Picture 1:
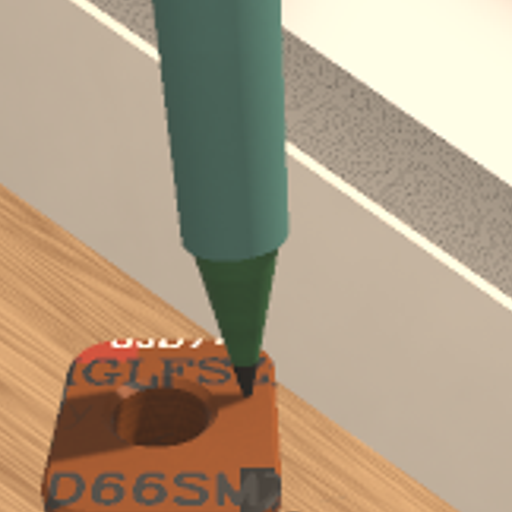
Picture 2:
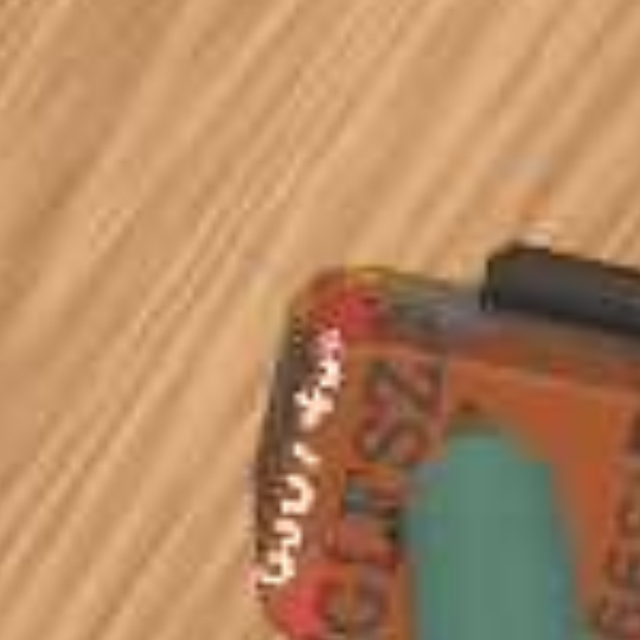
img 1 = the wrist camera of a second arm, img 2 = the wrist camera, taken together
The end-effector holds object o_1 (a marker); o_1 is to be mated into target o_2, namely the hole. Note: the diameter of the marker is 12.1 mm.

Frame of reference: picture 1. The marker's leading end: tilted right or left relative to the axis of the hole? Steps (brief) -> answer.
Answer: Leading end at (247, 394)
30 mm back along its center line: (229, 162)
If it were straight, that would be at (251, 164)
The difference has a component of 21.9 px left
At about 9.45 px/mm, that's 21.9 / 9.45 = 2.3 mm
Its tail end leans asin(2.3 / 30) = 4° that way, so its leading end points right
Final answer: Right

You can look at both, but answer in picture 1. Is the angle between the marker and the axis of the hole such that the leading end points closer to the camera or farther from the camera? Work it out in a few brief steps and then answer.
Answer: Leading end at (247, 394)
30 mm back along its center line: (229, 162)
If it were straight, that would be at (251, 164)
The difference has a component of 3.7 px farther from the camera
At about 3.86 px/mm, that's 3.7 / 3.86 = 1.0 mm
Its tail end leans asin(1.0 / 30) = 2° that way, so its leading end points closer to the camera
Final answer: Closer

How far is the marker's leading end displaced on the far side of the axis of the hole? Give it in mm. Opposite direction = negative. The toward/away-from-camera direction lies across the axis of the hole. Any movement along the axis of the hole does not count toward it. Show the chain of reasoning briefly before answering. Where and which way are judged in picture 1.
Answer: Picture 1: leading end at (247, 394), hole at (160, 410)
Picture 2: leading end at (467, 408), hole at (469, 535)
Let g be the gap along the axis, d the offset away from picture 1's camera, and s the offset to the right in picture 1
s ≈ 11.2 mm
In picture 1 it looks 1.2 mm out along the axis: 0.8 g + 0.6 d - 0.04 s = 1.2
In picture 2 it looks 2.6 mm across the axis (right is positive): -0.9 d + 0.43 s = 2.6
Solving: g = 0.2 mm, d = 2.5 mm
Final answer: +2.5

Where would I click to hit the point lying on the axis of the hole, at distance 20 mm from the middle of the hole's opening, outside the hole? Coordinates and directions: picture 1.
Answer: (150, 266)

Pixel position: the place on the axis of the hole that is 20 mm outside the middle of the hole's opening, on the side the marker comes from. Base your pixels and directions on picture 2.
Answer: (492, 619)

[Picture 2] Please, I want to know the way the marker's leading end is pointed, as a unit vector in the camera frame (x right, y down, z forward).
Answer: [0.00, -0.34, 0.94]

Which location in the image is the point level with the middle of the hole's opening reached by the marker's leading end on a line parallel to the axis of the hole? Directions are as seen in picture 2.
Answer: (466, 407)

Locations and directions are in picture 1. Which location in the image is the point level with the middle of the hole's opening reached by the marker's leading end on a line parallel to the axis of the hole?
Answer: (247, 396)
